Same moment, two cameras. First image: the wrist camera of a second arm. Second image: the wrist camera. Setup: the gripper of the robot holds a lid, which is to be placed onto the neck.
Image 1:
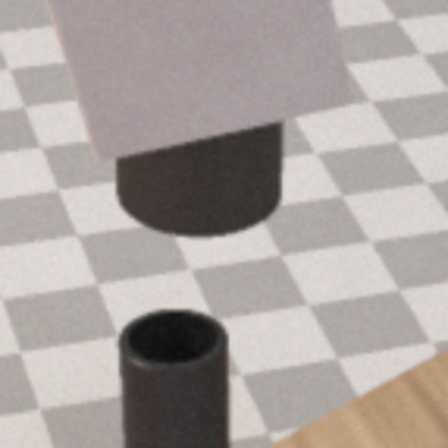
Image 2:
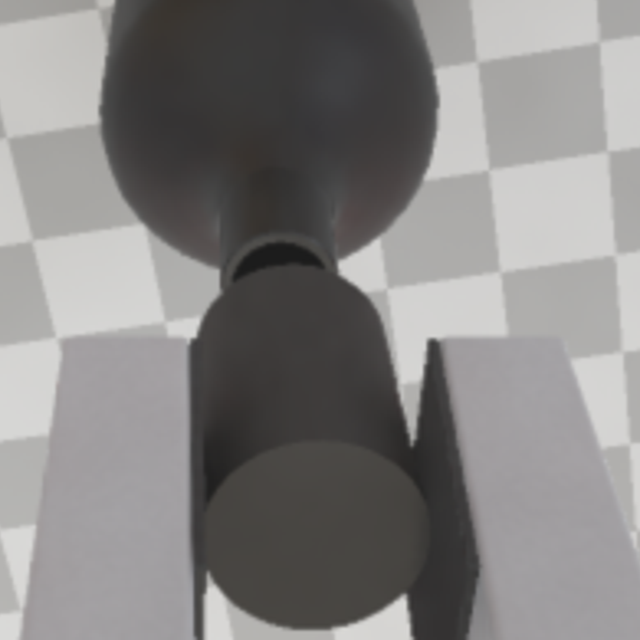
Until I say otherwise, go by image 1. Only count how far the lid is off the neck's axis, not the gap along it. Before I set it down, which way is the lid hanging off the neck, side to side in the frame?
Right
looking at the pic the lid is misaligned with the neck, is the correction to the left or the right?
to the left
